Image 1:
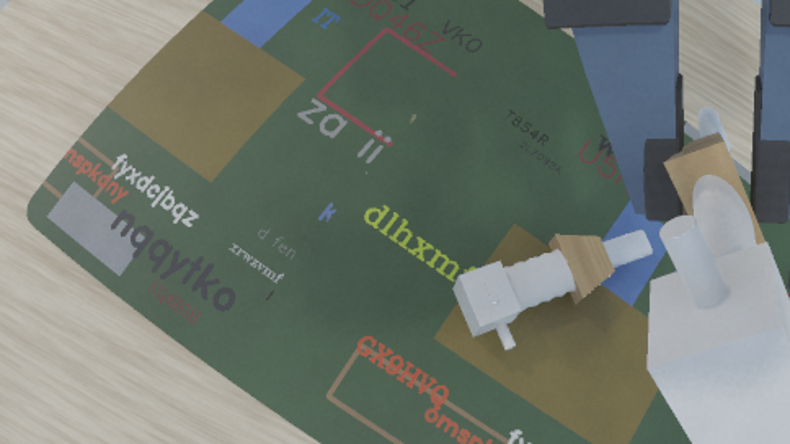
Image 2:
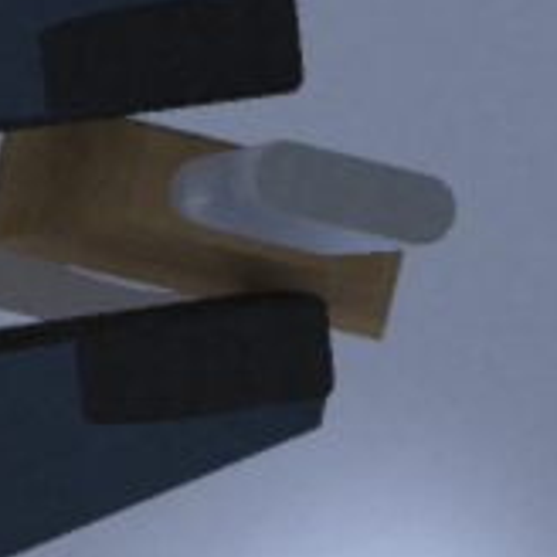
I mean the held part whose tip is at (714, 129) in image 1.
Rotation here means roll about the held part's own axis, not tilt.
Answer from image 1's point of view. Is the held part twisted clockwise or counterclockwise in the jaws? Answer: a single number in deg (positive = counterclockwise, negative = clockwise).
21

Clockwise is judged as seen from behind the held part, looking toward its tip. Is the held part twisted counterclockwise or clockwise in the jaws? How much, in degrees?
Counterclockwise, 21°

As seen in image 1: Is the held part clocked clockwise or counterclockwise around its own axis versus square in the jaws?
Counterclockwise

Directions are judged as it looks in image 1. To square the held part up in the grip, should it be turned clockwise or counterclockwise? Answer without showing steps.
Clockwise
